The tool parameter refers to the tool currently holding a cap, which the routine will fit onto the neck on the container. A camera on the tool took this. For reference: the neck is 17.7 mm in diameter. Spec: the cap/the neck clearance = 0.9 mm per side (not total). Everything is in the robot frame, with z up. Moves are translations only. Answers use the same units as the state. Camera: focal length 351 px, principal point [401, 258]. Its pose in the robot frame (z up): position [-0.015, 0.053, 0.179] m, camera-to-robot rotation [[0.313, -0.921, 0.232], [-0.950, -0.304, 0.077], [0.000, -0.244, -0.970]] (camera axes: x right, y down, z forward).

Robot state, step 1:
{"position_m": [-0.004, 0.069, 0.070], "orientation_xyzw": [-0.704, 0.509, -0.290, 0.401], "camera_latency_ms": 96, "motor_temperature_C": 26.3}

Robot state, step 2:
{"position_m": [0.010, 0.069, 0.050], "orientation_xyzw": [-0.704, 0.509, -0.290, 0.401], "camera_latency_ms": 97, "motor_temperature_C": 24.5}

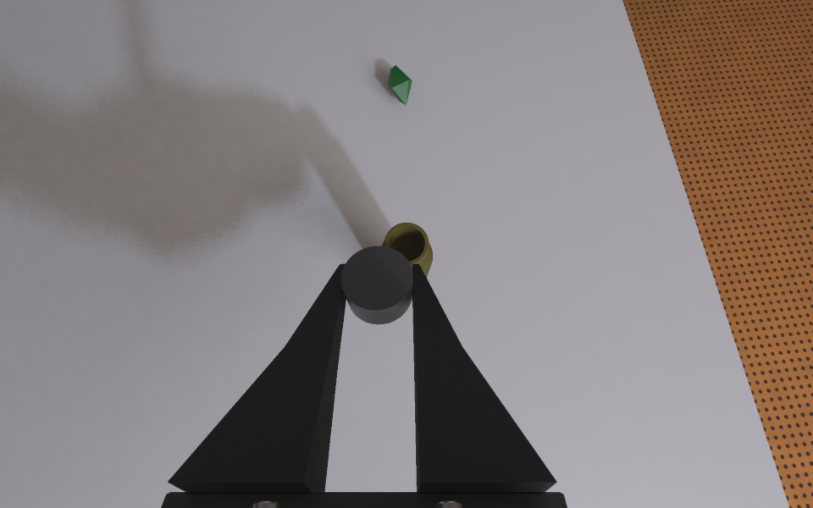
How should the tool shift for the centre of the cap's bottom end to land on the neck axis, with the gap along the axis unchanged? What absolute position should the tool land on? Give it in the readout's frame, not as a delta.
[0.032, 0.066, 0.050]
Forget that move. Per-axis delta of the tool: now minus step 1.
[0.014, 0.000, -0.020]
